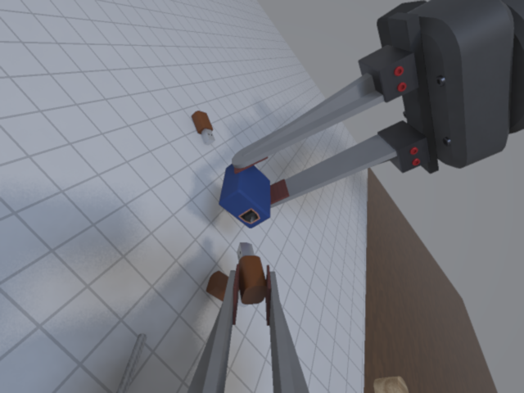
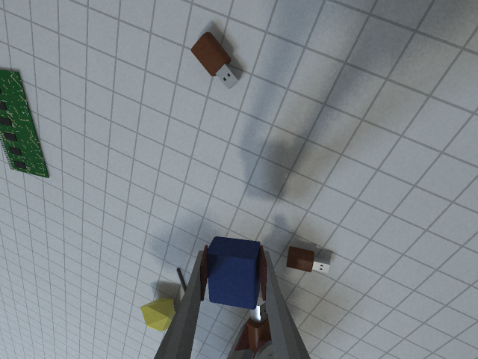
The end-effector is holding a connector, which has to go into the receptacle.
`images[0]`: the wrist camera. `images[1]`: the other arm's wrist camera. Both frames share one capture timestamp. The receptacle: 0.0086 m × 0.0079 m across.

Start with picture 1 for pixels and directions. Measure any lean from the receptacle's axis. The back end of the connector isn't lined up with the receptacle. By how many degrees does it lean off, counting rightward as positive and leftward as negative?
+13°
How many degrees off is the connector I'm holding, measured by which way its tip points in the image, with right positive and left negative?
-13°
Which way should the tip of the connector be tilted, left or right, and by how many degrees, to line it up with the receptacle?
Right, 13 degrees
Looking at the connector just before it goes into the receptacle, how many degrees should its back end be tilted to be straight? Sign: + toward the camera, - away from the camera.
-4°
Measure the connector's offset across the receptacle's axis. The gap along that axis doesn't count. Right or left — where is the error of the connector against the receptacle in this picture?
Left
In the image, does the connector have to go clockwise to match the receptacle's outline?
Yes.
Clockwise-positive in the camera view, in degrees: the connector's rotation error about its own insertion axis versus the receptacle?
-34°
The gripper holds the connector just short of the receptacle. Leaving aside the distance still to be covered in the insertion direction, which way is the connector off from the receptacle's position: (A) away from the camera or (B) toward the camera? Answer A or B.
A
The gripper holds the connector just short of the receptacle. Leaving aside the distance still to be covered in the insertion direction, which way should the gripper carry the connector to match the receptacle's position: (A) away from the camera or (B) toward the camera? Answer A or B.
B
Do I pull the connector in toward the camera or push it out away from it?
Pull it in toward the camera, 12.3 mm.
